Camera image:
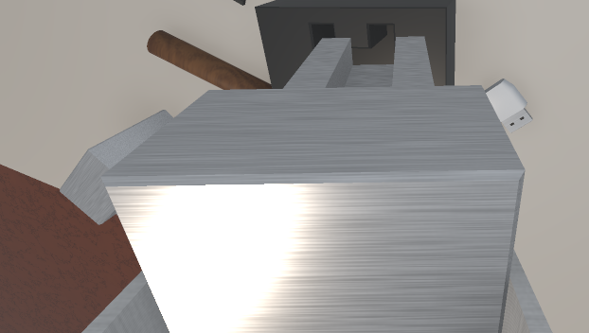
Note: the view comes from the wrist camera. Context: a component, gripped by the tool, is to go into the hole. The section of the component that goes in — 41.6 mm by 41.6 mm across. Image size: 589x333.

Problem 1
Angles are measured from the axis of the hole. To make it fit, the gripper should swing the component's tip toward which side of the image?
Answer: Right

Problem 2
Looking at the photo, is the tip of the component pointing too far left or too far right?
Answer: It's pointing too far left.

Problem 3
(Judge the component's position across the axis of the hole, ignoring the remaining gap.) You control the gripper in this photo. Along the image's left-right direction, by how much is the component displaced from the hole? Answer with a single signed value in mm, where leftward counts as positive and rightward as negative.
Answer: -19 mm
